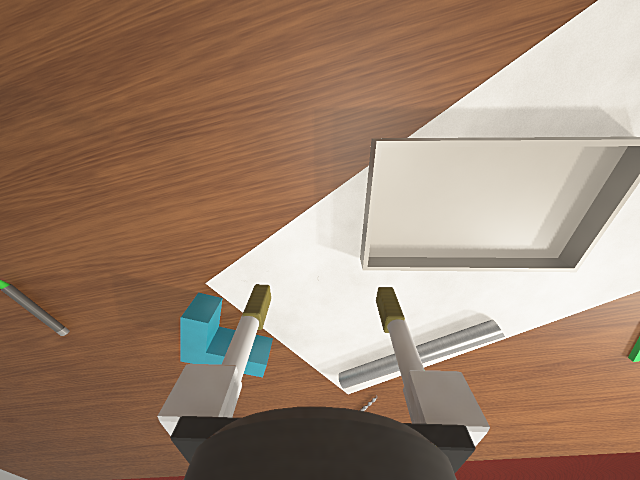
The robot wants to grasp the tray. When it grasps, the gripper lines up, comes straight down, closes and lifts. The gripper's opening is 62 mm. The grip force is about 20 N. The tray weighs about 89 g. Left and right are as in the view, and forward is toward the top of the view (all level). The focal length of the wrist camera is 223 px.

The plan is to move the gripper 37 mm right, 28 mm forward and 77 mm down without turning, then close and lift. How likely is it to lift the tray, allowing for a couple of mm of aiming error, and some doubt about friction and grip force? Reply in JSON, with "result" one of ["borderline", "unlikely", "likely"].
{"result": "likely"}

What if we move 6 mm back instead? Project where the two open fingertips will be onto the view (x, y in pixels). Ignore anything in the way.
[272, 299] and [375, 301]

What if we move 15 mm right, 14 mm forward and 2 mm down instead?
[295, 271] and [406, 273]
